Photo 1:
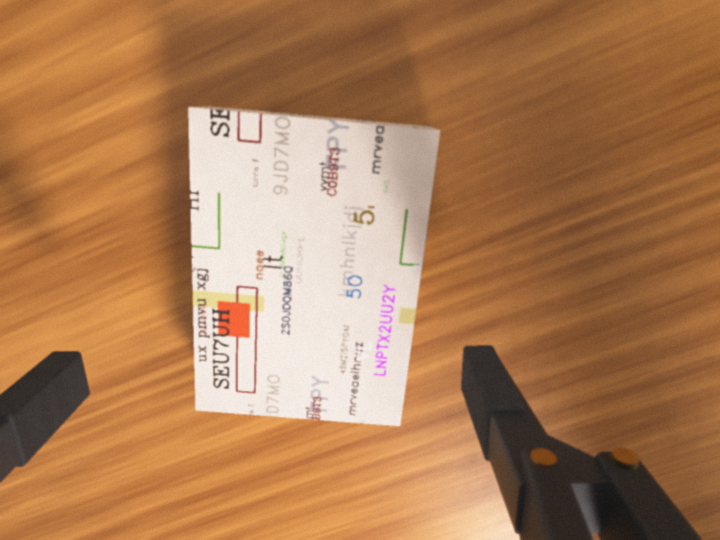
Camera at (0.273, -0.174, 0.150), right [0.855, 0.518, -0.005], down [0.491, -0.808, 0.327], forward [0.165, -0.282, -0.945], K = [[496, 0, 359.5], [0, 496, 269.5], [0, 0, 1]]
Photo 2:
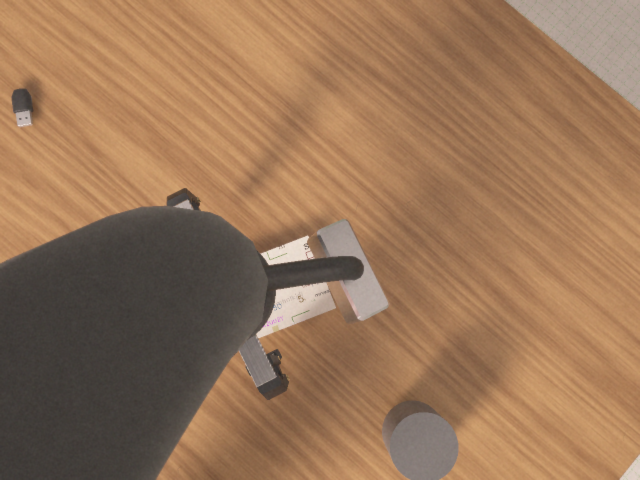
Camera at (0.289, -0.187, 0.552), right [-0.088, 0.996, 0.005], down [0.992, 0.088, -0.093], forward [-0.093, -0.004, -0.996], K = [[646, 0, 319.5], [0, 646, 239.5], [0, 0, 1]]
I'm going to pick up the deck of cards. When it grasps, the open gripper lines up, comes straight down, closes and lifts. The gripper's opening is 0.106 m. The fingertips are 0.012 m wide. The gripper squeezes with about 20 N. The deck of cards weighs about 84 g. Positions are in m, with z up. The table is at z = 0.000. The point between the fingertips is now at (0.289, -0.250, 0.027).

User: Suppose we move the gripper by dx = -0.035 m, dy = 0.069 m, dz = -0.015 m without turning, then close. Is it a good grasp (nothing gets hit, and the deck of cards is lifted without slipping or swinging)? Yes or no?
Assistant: No

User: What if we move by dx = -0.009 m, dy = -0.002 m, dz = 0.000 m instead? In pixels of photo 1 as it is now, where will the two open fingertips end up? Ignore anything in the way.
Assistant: (54, 364) and (430, 359)

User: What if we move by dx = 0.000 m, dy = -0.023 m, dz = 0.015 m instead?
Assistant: (25, 467) and (421, 463)

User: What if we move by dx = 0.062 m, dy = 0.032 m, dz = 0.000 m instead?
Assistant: (333, 387) and (707, 382)

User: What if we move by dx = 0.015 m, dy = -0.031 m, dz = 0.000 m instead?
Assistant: (95, 471) and (442, 467)

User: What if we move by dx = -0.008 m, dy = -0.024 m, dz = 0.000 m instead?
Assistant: (30, 421) and (391, 416)
